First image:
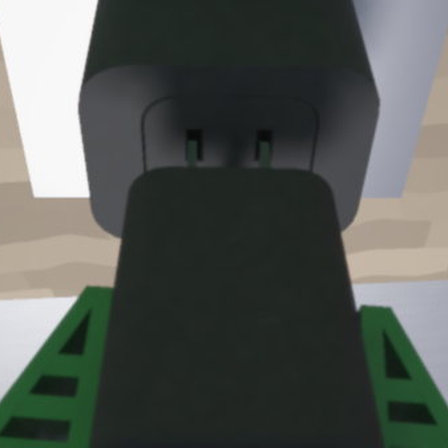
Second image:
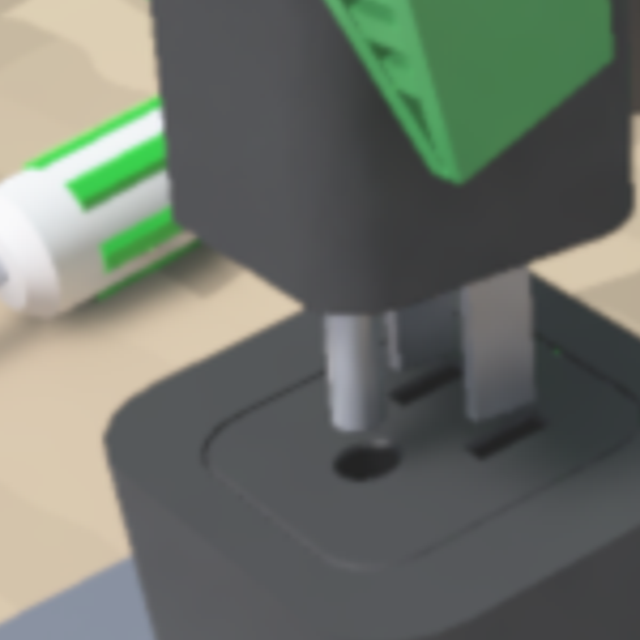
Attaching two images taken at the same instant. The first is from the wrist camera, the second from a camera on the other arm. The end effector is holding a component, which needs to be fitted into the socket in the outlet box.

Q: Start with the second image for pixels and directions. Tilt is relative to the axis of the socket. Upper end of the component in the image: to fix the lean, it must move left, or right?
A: left
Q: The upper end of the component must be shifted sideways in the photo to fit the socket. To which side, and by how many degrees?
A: Left, 7°
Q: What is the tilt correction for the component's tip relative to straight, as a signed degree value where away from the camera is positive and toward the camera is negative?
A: +5°
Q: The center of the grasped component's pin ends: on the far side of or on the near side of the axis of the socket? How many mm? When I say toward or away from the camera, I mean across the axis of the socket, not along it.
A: 0 mm
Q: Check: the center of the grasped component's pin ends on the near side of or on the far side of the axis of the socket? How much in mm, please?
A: 0 mm
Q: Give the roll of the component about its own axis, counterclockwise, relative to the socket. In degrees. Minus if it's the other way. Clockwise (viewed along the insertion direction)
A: 0
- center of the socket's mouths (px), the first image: (228, 165)
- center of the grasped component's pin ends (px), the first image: (227, 177)
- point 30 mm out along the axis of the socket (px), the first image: (233, 300)
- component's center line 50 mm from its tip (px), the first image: (231, 417)
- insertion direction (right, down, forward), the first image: [-0.01, -0.67, 0.74]
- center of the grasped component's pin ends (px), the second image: (414, 403)
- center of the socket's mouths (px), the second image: (421, 432)
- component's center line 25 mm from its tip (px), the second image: (397, 148)
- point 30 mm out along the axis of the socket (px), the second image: (363, 144)
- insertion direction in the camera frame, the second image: [0.13, 0.83, 0.55]
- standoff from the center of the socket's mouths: 3 mm
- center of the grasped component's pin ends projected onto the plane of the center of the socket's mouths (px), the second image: (420, 430)
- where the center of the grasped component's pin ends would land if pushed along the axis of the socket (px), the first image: (226, 165)
